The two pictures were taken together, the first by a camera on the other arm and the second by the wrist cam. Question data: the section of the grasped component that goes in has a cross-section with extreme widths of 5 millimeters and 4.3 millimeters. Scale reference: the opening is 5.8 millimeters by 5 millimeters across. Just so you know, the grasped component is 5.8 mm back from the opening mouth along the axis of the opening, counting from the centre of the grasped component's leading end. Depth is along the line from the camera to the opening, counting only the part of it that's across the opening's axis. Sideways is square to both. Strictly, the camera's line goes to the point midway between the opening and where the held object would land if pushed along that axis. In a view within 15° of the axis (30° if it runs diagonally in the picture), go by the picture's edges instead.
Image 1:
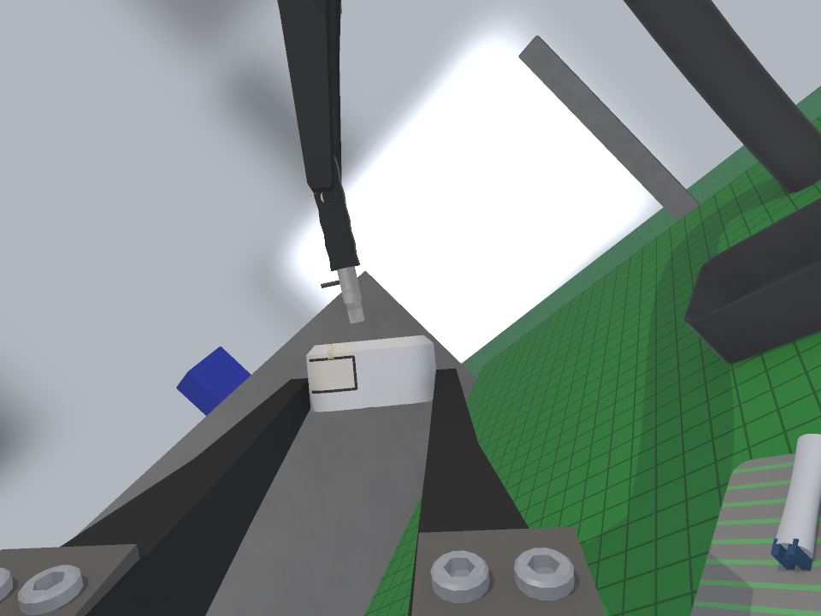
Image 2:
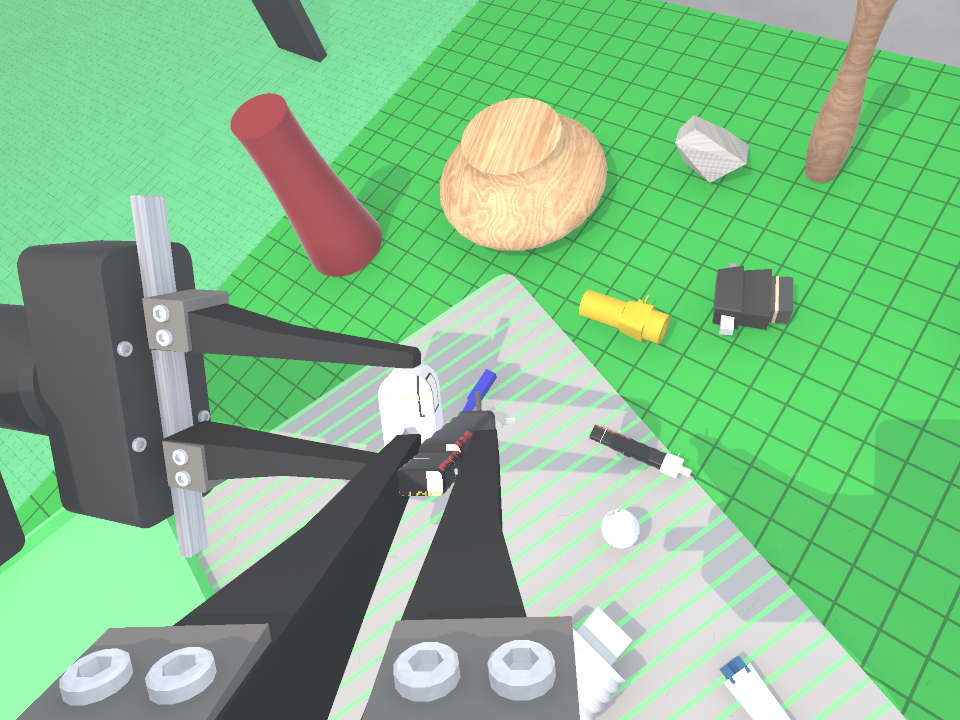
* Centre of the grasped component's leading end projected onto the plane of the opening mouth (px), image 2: (491, 407)
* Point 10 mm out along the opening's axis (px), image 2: (404, 447)
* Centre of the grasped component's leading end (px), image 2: (490, 413)
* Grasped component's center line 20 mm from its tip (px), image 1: (343, 256)
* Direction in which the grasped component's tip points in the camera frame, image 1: [0.21, 0.97, 0.08]
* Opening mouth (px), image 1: (377, 339)
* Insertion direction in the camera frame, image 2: [0.09, -0.23, 0.97]
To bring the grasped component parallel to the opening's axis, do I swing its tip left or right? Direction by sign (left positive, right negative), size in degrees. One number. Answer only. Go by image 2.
10
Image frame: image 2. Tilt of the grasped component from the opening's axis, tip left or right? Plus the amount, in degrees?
10° right
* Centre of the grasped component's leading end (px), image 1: (357, 321)
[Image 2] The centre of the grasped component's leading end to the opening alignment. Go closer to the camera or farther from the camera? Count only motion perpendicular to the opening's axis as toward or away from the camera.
Farther
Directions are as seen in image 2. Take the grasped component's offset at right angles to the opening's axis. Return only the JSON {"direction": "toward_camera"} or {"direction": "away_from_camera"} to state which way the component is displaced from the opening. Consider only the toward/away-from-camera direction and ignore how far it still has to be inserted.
{"direction": "toward_camera"}
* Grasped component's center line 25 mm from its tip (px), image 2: (468, 435)
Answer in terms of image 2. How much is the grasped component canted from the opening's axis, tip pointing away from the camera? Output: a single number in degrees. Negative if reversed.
3
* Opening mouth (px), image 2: (411, 435)
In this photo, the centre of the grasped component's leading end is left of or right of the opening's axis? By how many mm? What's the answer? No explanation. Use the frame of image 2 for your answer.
18.5 mm right
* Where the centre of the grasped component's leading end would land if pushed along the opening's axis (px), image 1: (359, 341)
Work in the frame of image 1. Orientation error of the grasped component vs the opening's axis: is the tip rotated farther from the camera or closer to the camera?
Farther
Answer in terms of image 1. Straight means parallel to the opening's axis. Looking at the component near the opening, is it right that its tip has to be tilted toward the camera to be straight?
Yes
